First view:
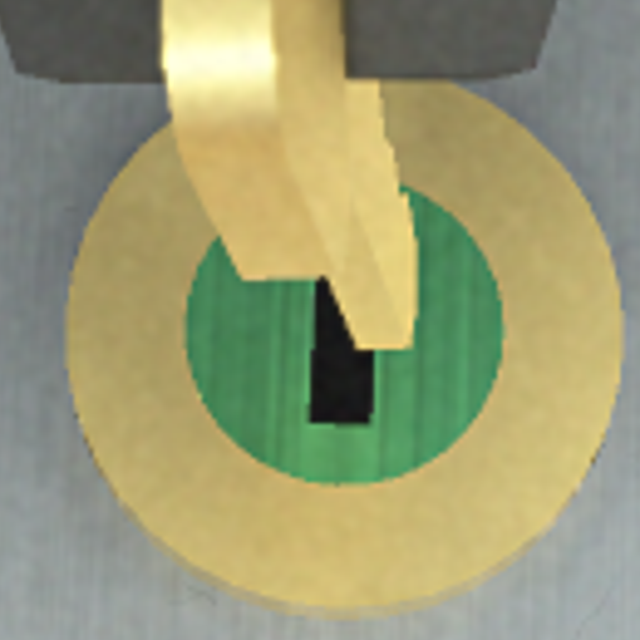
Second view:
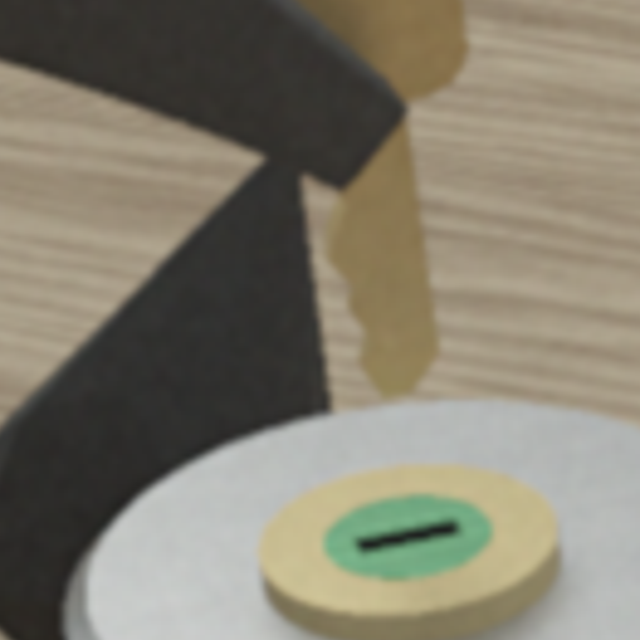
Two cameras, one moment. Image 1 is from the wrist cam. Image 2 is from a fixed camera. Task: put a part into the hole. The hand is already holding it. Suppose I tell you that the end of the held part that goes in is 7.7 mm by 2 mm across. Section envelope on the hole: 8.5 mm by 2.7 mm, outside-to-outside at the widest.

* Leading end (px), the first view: [391, 275]
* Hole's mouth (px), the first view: [344, 327]
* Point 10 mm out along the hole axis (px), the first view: [346, 269]
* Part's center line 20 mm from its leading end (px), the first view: [328, 108]
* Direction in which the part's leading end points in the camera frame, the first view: [0.13, 0.37, 0.92]
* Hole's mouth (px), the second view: [408, 537]
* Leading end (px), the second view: [394, 389]
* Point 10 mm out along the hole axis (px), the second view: [393, 427]
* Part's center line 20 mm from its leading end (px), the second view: [363, 179]
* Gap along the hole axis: 12.4 mm
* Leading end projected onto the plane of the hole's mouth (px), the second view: [412, 524]
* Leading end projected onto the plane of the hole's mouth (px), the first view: [385, 347]

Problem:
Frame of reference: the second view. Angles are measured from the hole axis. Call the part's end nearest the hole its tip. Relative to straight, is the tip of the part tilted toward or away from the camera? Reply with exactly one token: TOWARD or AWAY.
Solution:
AWAY

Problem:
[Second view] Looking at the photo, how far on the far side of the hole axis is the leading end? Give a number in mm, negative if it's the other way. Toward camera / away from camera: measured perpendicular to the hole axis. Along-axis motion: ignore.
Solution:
1.9

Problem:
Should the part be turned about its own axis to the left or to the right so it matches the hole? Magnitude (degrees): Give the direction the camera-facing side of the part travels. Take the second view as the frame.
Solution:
3 deg left

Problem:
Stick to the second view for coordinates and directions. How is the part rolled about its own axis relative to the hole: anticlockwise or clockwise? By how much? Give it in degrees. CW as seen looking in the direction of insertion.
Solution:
3 deg anticlockwise

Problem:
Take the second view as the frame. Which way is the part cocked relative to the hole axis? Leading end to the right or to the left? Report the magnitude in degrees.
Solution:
1 deg right

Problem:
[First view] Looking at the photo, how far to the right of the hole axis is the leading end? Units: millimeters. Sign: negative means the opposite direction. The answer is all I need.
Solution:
1.7
